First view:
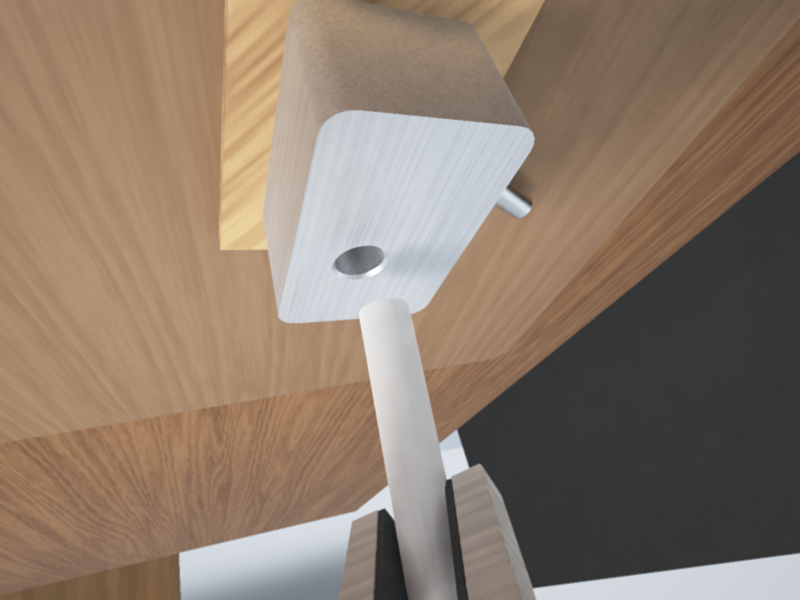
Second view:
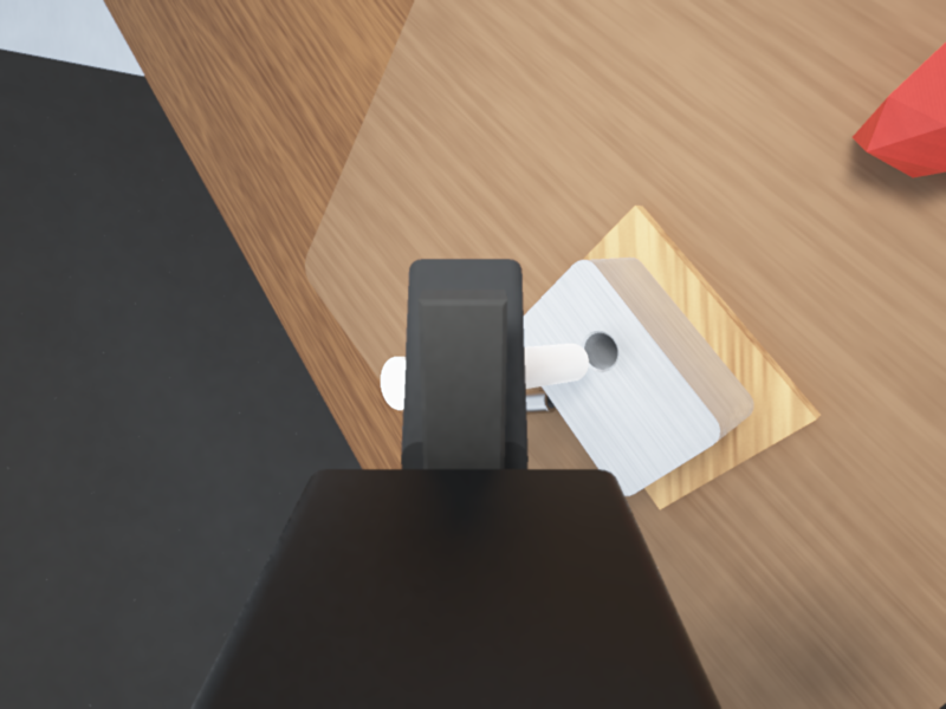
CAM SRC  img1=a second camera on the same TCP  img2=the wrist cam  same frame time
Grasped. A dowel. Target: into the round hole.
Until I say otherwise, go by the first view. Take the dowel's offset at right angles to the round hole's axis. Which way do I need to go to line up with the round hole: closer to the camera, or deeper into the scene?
Closer to the camera.
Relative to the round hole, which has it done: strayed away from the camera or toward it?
away
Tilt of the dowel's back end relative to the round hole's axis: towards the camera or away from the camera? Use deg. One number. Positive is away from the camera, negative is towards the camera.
4
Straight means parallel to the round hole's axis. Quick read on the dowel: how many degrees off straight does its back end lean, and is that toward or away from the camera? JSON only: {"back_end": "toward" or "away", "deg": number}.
{"back_end": "away", "deg": 4}
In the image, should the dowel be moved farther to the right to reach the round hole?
No
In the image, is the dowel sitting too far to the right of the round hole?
Yes
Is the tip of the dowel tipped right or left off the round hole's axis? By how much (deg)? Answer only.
4° right
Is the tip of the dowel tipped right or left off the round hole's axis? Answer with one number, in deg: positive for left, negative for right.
-4
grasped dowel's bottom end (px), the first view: [384, 309]
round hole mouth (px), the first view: [360, 263]
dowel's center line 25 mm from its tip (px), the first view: [401, 398]
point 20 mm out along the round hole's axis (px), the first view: [376, 324]
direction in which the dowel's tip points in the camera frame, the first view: [-0.19, -0.89, 0.41]
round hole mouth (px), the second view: [599, 351]
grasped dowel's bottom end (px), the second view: [572, 362]
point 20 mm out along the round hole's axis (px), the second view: [572, 359]
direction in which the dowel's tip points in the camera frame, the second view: [0.67, -0.06, 0.74]
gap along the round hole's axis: 15.5 mm
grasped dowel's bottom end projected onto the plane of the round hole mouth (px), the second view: [592, 355]
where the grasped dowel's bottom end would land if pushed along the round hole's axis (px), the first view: [371, 263]
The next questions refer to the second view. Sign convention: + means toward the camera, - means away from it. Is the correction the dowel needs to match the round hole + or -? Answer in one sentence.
The correction is +.
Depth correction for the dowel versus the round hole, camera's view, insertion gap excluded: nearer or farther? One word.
nearer
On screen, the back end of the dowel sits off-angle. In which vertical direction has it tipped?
Up
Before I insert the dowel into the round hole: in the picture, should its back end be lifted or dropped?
Dropped
